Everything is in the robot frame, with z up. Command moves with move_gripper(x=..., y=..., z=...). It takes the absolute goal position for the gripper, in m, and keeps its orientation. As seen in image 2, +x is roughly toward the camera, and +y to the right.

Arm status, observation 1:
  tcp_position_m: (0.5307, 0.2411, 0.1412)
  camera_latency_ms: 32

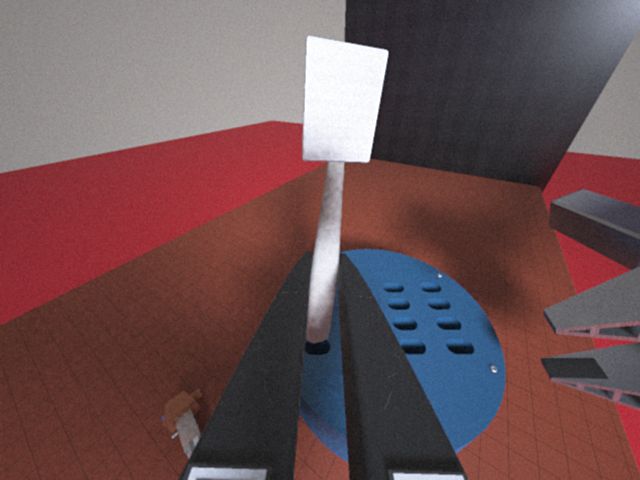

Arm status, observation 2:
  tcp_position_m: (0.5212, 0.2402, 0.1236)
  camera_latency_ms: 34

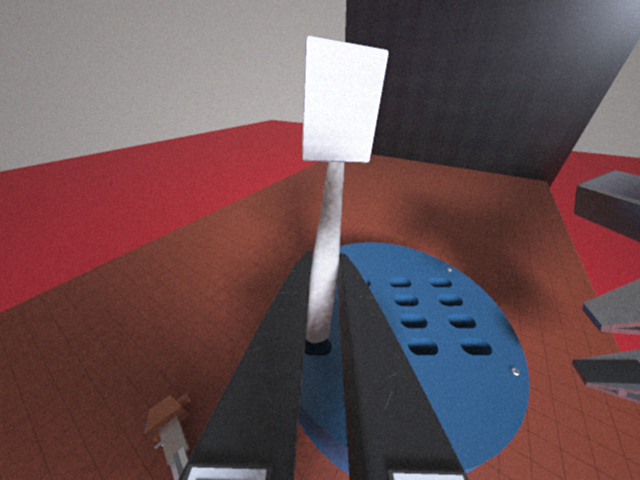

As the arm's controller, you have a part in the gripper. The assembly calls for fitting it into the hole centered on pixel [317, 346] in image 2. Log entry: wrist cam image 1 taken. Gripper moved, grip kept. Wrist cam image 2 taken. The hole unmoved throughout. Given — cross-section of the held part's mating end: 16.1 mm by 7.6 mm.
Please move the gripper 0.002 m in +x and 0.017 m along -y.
move_gripper(x=0.5232, y=0.2232, z=0.1236)
